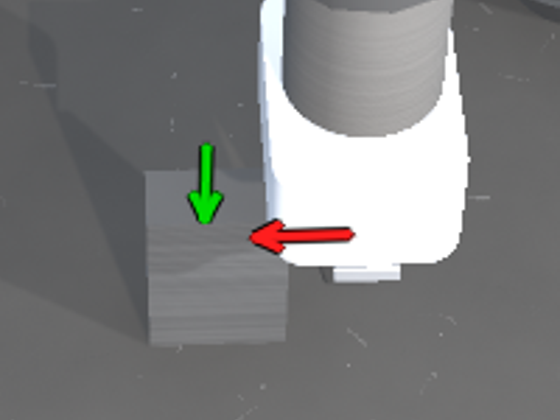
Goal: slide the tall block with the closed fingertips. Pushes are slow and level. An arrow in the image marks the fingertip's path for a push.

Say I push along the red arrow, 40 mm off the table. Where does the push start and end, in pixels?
From (348, 234) to (256, 237)

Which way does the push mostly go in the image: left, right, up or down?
left

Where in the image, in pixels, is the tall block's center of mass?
(216, 258)

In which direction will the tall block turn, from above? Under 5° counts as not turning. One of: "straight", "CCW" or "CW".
straight
